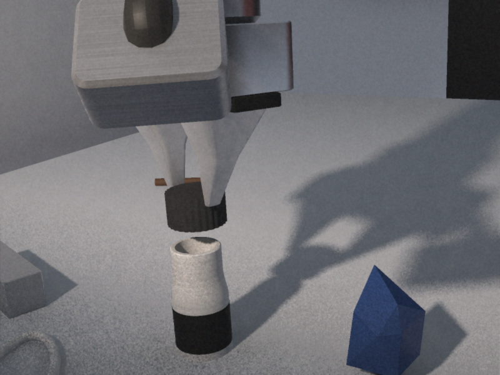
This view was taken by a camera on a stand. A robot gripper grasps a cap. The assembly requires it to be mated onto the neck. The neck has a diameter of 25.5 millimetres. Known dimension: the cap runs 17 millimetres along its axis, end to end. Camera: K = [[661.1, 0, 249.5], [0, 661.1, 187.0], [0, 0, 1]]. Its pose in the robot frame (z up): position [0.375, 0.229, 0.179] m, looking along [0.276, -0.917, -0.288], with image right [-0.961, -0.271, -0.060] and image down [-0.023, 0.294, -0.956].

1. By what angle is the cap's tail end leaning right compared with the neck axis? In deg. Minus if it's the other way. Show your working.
Leading end at (197, 221)
10 mm back along its center line: (195, 203)
If it were straight, that would be at (195, 203)
The difference has a component of 0.0 px right
At about 2.0 px/mm, that's 0.0 / 2.0 = 0.0 mm
Its tail end leans asin(0.0 / 10) = 0° that way
Final answer: 0
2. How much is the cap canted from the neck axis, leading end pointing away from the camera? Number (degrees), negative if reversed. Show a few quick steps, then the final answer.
If it were straight, the cap would be seen about 71° from end-on
It's seen about 70° from end-on
Its tail end leans 71 - 70 = 1° closer to the camera, so its leading end points farther from the camera
Final answer: +1
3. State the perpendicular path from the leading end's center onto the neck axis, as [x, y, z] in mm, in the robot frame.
[-0.5, 6.5, 0.0]
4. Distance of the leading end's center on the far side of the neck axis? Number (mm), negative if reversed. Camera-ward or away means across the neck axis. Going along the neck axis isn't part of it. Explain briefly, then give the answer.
Leading end at (197, 221), neck at (195, 245)
Gap along the axis ≈ 10.2 mm
Pushed straight on, it lands at (199, 240)
Its miss has a component of 4.5 px farther from the camera
Scale that way ≈ 0.72 px/mm
Offset = 4.5 / 0.72 = 6.2 mm
Final answer: +6.2
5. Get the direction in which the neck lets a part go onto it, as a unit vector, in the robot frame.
[0.00, 0.00, -1.00]
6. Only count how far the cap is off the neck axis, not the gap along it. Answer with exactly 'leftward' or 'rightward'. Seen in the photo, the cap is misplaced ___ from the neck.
rightward
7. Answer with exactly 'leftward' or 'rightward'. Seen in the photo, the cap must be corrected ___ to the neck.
leftward
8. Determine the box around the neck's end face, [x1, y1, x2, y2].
[171, 236, 219, 255]
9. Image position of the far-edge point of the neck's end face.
(194, 237)
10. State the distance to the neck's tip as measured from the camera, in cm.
33.3 cm
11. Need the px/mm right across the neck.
2.0
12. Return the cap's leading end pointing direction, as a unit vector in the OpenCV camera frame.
[0.06, 0.96, 0.29]
